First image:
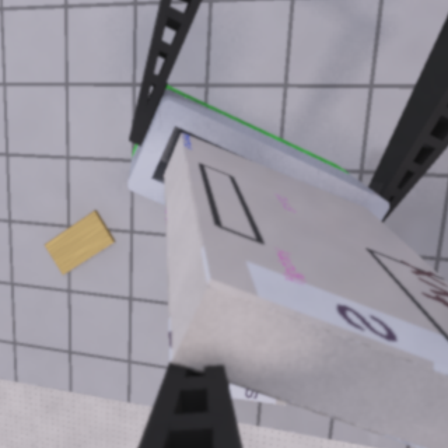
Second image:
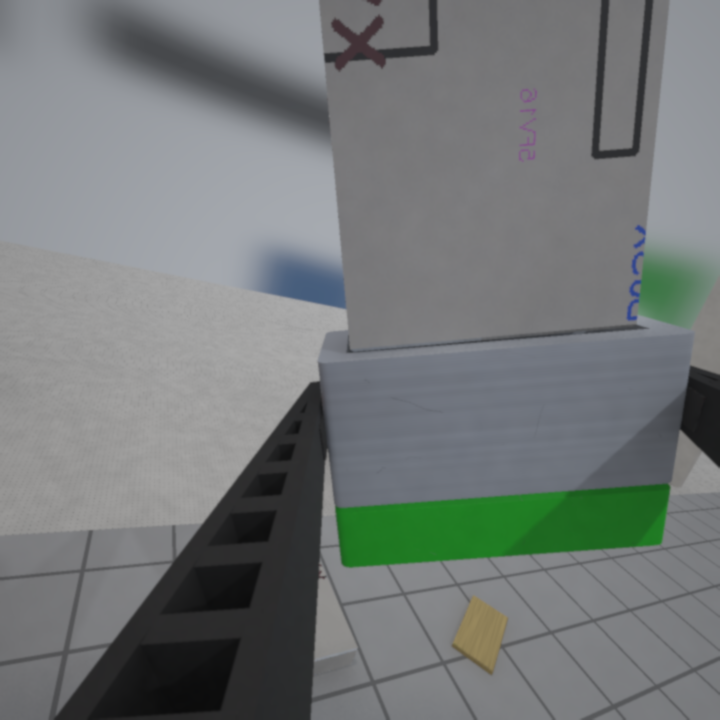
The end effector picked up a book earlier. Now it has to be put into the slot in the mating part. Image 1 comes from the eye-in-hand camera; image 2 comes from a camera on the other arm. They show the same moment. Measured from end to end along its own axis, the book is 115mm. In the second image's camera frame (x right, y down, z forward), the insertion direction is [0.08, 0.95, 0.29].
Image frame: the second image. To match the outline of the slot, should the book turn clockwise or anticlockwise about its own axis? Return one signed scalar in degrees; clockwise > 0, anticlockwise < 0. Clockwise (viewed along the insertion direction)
2

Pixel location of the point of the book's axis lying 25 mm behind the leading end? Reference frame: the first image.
[280, 214]

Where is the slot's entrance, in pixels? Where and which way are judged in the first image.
[259, 195]

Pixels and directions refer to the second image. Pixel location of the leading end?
[483, 333]

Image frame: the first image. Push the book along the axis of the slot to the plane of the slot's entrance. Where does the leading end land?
[266, 191]

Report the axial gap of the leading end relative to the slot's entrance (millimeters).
0 mm

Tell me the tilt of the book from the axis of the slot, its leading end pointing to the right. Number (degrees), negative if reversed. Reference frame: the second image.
0

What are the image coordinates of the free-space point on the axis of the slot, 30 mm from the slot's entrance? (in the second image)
[486, 208]

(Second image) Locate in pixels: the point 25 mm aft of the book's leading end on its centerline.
[483, 229]

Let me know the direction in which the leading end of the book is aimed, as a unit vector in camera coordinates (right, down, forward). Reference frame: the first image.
[0.01, -0.41, 0.91]

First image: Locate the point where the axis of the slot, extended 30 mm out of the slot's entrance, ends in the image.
[277, 223]

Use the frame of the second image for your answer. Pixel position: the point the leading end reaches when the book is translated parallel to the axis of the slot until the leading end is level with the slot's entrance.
[483, 334]

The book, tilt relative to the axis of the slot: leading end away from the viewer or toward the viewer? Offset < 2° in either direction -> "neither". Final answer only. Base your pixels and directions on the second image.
neither

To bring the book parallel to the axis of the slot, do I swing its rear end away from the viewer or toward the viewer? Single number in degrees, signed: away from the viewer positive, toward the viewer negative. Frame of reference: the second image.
-1

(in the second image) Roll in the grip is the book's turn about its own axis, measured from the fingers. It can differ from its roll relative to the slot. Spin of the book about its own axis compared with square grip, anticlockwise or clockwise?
clockwise

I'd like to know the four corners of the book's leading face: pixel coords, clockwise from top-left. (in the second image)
[350, 339], [598, 317], [632, 326], [351, 351]

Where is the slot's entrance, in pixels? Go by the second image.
[485, 332]

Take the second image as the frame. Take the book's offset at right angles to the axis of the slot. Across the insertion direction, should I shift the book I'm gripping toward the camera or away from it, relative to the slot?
I should shift it away from the camera.

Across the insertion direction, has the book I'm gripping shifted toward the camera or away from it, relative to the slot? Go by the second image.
It has shifted toward the camera.

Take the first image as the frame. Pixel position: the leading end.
[266, 191]

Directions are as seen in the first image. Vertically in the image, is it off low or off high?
High
